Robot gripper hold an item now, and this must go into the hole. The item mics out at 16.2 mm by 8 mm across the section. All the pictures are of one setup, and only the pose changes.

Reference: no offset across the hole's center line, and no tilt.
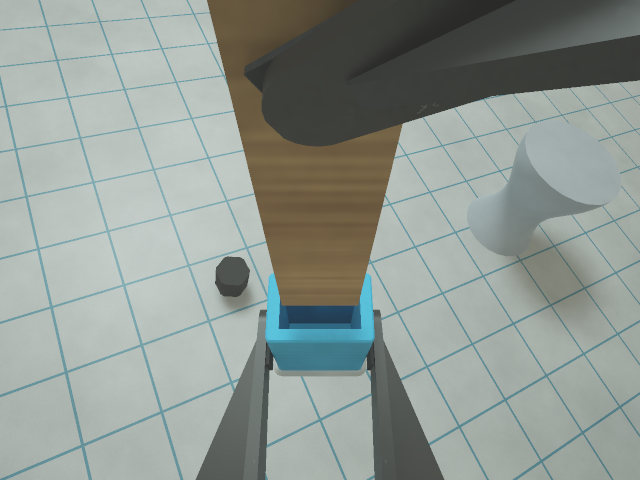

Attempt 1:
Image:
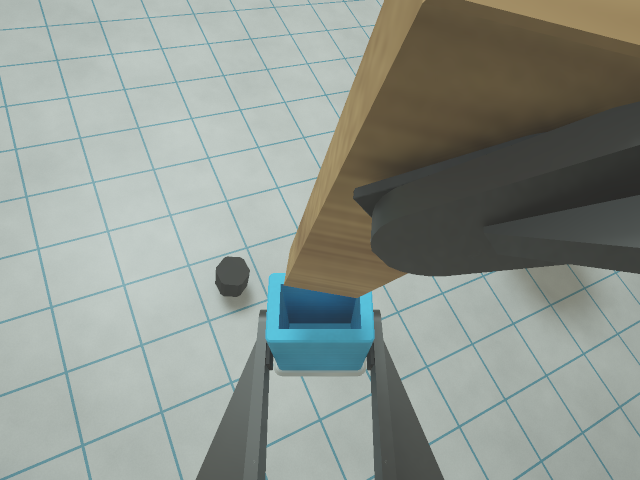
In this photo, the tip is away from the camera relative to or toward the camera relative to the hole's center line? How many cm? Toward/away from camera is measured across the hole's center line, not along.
0.30 cm away

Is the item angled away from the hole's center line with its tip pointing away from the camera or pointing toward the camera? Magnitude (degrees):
13 degrees away

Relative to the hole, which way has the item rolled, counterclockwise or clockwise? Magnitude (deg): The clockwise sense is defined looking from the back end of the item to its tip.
8 degrees clockwise

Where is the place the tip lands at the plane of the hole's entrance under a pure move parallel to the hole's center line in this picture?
(322, 294)

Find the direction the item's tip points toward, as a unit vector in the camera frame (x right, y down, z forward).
[-0.15, 0.24, 0.96]
